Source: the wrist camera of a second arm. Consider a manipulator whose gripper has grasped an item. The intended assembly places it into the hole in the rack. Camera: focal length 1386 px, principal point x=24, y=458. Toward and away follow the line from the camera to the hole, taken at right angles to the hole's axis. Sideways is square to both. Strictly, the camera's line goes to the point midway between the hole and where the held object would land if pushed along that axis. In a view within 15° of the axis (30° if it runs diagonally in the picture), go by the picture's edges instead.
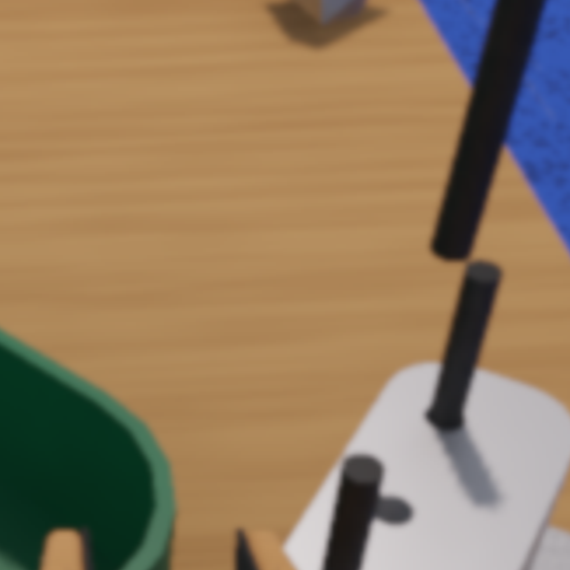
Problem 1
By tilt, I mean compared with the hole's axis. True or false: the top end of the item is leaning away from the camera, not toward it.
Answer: False
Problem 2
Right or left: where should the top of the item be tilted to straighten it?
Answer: left
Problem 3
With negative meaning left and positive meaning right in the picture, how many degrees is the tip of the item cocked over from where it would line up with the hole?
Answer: -2°
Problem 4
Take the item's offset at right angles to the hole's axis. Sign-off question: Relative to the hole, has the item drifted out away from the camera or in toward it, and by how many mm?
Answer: Out away from the camera, 3.1 mm
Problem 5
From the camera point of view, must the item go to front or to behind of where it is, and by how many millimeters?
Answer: To front, 3.1 mm
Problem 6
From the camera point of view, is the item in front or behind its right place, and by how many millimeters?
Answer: Behind, 3.1 mm
